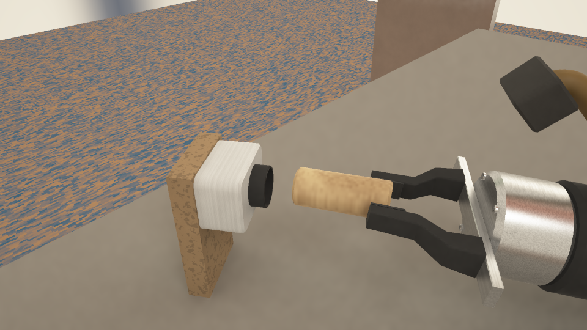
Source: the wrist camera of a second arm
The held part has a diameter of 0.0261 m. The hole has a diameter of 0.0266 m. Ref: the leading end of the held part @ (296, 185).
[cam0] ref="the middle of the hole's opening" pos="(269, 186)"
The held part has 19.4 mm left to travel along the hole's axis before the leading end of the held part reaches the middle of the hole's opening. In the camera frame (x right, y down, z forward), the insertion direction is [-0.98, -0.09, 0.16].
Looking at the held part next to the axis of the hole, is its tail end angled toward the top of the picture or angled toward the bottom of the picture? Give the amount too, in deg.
down, 4 deg

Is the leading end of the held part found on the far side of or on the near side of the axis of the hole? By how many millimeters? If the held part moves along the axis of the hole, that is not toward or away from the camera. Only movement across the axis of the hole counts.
Hard to tell from this view: probably between 7.0 mm to the near side and 7.0 mm to the far side. A closer look or another angle would help.

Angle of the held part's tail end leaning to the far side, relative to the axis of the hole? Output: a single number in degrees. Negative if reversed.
-5

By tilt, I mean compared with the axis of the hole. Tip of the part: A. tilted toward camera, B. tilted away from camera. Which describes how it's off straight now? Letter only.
B
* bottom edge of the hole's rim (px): (267, 205)
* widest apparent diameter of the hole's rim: 38 px
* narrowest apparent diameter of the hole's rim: 8 px
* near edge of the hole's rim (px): (265, 186)
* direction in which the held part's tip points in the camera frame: [-0.96, -0.14, 0.24]
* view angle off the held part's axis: 77 deg
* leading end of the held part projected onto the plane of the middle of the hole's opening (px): (268, 182)
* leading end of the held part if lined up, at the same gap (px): (296, 189)
